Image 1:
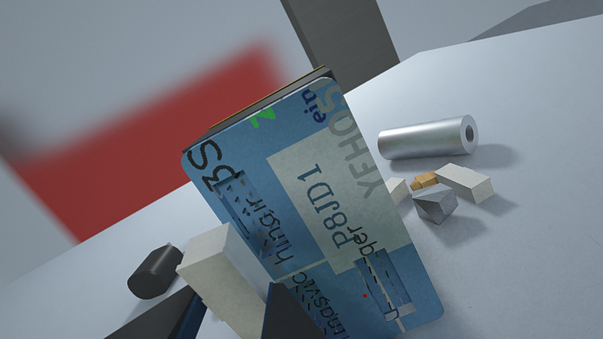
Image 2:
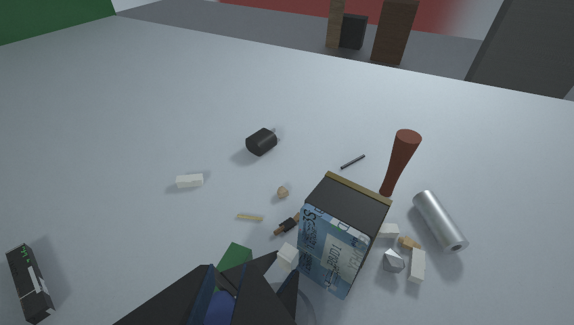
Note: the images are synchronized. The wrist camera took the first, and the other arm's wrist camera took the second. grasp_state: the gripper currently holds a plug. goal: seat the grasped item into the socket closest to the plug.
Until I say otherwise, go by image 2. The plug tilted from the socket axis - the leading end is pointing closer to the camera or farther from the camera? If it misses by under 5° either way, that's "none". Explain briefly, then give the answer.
If it were straight, the plug would be seen about 66° from end-on
It's seen about 75° from end-on
Its rear end leans 75 - 66 = 9° farther from the camera, so its leading end points closer to the camera
So: Closer
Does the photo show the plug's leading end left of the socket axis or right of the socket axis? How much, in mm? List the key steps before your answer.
Leading end at [292, 252], socket at [309, 234]
Gap along the axis ≈ 23.2 mm
Pushed straight in, it lands at [305, 235]
Its miss has a component of 2.6 px left
Scale that way ≈ 1.01 px/mm
Offset = 2.6 / 1.01 = 2.6 mm
So: 2.6 mm left
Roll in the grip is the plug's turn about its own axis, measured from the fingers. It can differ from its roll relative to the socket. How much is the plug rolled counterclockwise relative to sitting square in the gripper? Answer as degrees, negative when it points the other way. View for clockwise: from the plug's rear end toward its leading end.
24
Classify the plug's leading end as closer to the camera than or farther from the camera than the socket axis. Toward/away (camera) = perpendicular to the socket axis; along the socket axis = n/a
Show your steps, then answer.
Image 2: leading end at [292, 252], socket at [309, 234]
Image 1: leading end at [240, 267], socket at [252, 217]
Let g be the gap along the axis, d the offset away from image 2's camera, and s the offset to the right in image 2
s ≈ -2.6 mm
In image 2 it looks 23.4 mm out along the axis: 0.87 g + 0.49 d = 23.4
In image 1 it looks 1.2 mm across the axis (right is positive): 0.52 d + 0.85 s = 1.2
Solving: g = 23.2 mm, d = 6.6 mm
So: Farther
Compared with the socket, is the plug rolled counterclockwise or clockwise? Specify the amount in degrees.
3° clockwise
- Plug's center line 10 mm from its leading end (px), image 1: [237, 292]
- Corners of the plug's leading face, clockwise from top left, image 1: [190, 238], [229, 221], [283, 293], [249, 306]
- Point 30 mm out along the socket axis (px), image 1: [238, 263]
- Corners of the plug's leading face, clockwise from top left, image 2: [285, 241], [299, 250], [298, 263], [287, 255]
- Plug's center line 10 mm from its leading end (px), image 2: [286, 261]
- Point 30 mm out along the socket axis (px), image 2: [292, 257]
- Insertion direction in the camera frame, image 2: [0.57, -0.55, 0.61]
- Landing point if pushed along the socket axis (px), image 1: [251, 231]
